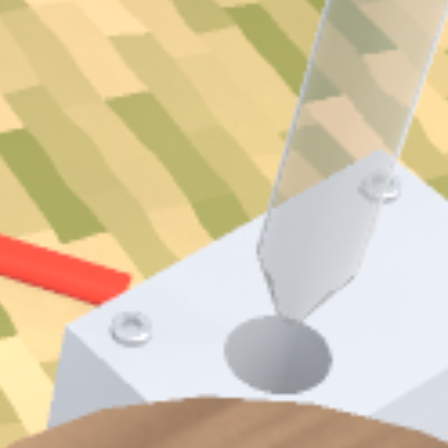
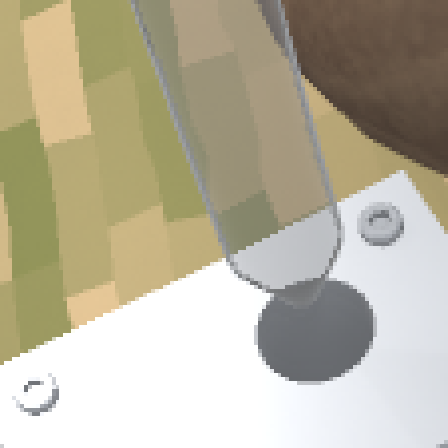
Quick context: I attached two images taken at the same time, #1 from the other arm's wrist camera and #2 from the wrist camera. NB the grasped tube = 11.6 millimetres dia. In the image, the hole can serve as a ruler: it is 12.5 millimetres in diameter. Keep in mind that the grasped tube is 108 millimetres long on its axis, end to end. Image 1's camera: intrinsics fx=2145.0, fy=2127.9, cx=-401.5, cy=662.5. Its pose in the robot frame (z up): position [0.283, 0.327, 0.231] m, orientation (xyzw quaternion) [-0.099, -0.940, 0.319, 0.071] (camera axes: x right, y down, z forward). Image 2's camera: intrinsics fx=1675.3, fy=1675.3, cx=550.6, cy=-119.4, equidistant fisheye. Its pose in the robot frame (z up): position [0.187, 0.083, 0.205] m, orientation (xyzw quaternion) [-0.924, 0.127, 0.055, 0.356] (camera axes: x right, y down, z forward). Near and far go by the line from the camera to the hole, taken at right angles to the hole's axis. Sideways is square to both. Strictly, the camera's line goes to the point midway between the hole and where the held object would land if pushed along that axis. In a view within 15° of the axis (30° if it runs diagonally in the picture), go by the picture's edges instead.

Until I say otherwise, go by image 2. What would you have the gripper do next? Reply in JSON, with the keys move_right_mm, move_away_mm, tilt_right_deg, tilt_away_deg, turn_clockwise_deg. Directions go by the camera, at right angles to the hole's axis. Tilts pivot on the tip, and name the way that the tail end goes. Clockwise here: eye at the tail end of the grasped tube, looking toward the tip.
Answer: {"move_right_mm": 0.1, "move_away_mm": 0.0, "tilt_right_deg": 0, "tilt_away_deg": 0, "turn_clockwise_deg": 0}
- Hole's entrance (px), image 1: (277, 354)
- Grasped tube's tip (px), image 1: (290, 316)
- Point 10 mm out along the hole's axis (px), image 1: (295, 297)
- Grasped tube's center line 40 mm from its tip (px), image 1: (372, 50)
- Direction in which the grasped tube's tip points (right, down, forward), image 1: [0.06, 0.54, 0.84]
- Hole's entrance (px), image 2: (315, 329)
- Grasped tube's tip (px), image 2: (302, 295)
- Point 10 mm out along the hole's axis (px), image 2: (297, 278)
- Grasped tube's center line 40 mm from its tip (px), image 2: (217, 35)
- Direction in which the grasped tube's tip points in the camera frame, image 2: [0.06, 0.72, 0.70]
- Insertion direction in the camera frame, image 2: [0.06, 0.71, 0.70]
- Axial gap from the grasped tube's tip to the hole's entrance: 0.7 cm
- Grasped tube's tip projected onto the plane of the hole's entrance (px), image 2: (314, 329)
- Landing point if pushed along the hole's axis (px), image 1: (278, 354)
